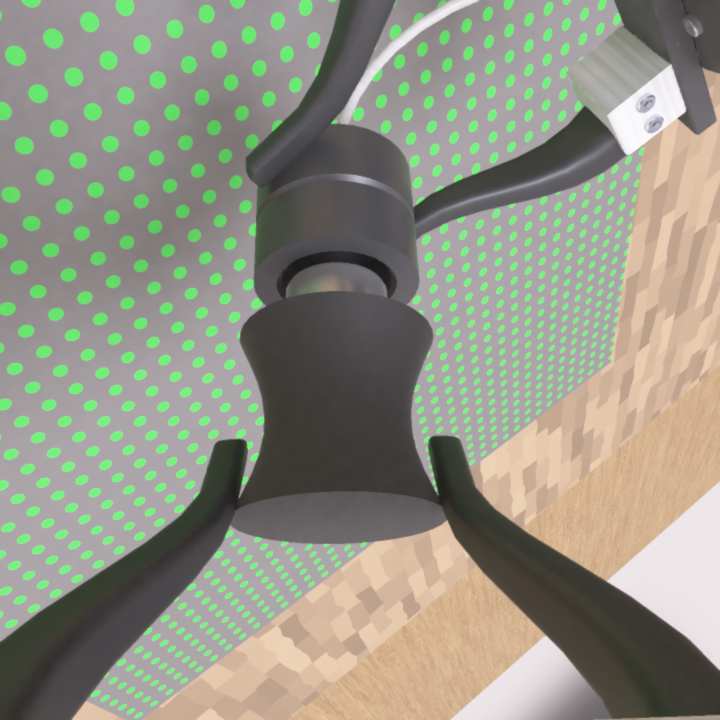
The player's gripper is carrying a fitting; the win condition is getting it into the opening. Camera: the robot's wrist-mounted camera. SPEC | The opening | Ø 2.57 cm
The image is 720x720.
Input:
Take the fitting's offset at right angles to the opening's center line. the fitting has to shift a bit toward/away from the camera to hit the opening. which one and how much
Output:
away, 2.8 mm
